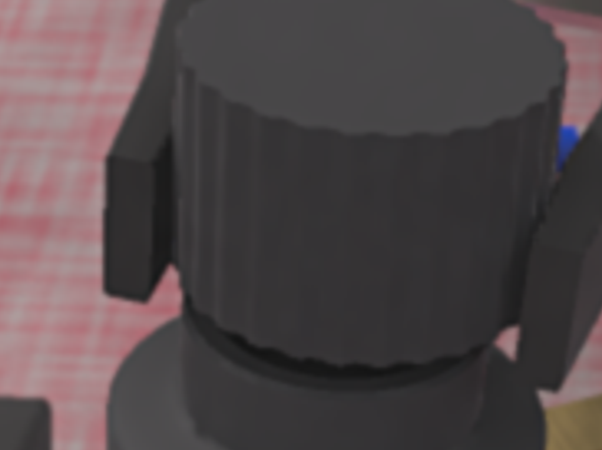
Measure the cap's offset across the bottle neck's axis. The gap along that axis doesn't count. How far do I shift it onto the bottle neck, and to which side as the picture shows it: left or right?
1.9 mm to the left

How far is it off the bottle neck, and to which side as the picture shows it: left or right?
1.9 mm to the right

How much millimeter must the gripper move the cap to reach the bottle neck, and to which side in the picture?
1.9 mm to the left

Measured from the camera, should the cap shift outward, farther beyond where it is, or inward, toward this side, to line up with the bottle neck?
Inward

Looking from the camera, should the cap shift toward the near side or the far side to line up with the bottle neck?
Near side

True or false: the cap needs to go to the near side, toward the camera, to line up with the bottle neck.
True

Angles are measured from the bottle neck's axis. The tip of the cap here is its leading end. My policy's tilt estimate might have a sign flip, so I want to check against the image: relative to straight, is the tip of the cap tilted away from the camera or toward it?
The tip is tilted toward the camera.

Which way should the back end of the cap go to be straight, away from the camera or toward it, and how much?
Toward the camera, 2 degrees.

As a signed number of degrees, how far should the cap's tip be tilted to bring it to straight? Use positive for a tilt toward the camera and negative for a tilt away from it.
-2°
